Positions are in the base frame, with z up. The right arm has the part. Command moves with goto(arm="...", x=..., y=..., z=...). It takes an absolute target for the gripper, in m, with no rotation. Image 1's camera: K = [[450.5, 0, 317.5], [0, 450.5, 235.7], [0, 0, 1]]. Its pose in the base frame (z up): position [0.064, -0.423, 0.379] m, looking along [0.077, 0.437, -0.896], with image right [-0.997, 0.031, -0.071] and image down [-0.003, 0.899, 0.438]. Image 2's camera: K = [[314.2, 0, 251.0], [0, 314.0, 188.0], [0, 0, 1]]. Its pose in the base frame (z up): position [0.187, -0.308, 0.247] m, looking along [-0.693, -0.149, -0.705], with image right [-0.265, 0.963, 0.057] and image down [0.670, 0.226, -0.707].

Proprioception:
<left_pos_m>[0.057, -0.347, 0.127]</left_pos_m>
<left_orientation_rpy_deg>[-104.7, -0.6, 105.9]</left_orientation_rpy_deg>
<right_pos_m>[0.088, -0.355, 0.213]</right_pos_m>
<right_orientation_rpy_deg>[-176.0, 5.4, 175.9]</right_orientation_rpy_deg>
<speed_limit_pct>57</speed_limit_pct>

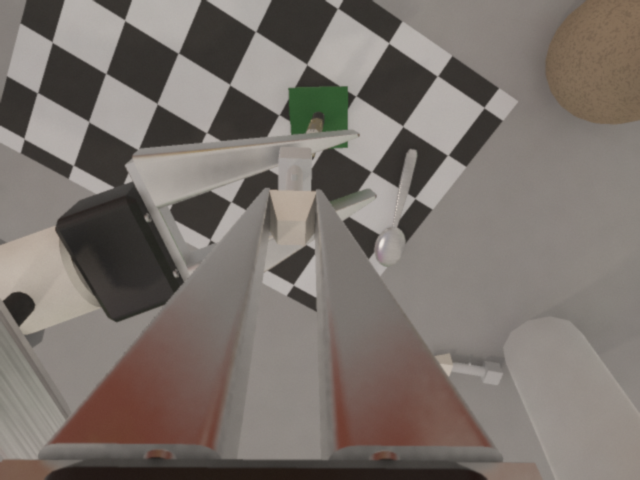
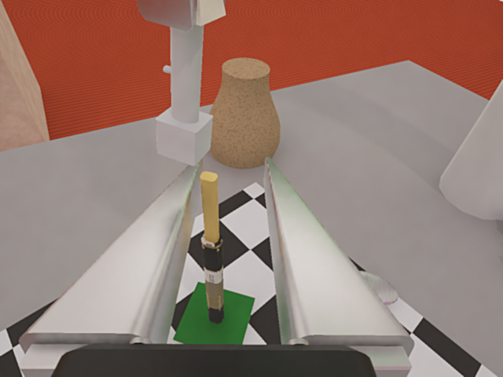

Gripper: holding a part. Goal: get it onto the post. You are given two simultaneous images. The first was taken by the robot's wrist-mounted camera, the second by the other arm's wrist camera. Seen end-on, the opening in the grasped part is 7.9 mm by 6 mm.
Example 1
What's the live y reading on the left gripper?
-0.347
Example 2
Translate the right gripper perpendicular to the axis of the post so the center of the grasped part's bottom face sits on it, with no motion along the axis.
goto(arm="right", x=0.088, y=-0.345, z=0.213)
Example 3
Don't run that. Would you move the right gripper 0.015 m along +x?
goto(arm="right", x=0.103, y=-0.355, z=0.213)
